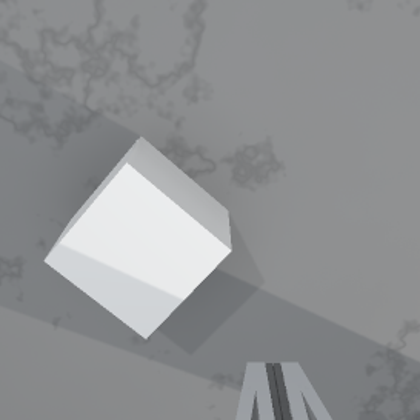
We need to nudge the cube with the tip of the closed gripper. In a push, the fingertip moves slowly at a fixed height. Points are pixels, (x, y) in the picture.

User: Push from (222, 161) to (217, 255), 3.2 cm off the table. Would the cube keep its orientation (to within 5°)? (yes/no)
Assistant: no
